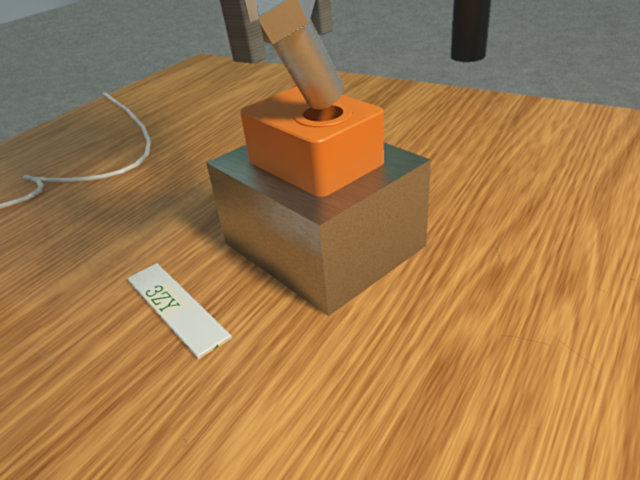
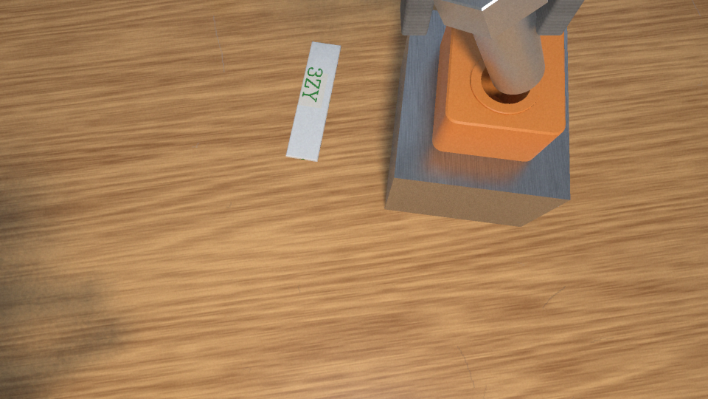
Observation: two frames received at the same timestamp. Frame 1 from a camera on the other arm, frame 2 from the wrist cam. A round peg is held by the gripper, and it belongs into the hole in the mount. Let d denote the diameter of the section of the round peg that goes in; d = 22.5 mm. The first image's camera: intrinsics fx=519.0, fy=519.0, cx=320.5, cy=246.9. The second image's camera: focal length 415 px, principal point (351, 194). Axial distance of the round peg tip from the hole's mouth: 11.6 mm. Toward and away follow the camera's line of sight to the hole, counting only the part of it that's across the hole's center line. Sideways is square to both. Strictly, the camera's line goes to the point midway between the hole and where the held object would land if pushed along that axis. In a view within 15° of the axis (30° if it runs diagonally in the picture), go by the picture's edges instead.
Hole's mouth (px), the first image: (322, 112)
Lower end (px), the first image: (324, 93)
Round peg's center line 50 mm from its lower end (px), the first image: (284, 20)
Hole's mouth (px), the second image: (506, 81)
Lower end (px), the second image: (517, 71)
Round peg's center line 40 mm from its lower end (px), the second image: (501, 14)
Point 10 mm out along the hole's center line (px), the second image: (513, 69)
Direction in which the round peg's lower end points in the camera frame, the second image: [0.48, 0.27, 0.84]
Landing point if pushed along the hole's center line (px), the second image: (507, 85)
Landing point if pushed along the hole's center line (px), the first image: (326, 113)
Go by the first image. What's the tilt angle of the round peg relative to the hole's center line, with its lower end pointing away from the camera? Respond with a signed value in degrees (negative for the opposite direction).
22
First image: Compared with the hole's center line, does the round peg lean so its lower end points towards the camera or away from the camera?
Away
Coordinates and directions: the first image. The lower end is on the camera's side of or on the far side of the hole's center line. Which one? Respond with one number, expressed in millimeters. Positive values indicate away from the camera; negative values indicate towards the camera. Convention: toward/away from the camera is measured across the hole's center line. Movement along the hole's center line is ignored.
-1
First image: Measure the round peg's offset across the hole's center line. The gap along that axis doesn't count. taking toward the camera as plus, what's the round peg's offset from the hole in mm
+1 mm
